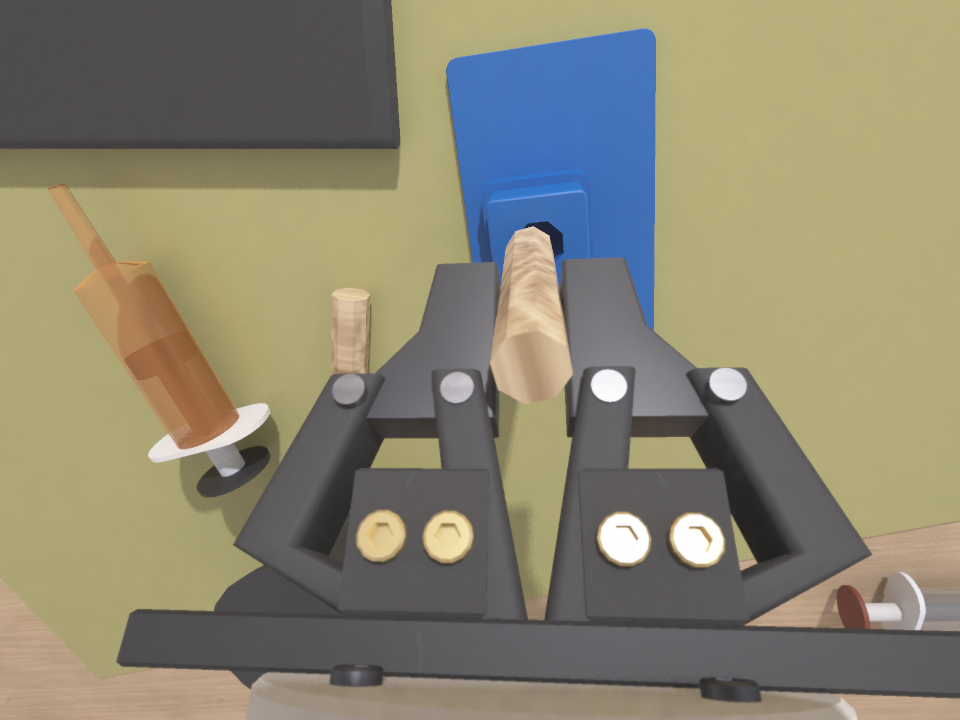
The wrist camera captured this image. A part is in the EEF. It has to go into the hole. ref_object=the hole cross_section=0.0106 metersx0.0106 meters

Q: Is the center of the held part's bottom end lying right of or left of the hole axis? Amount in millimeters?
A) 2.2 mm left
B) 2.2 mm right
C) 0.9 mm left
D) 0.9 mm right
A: A
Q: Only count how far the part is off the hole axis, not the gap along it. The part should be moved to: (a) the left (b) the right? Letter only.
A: b
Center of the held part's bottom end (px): [529, 250]
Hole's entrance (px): [539, 245]
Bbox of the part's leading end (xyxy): [506, 227, 552, 272]
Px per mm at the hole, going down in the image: 4.4
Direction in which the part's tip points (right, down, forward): [0.08, -0.44, 0.90]
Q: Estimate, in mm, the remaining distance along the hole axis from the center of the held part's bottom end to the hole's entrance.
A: Hard to tell from nearly end-on: about 0 to 8 mm. A look from the side would help.
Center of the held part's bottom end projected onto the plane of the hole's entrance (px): [529, 246]
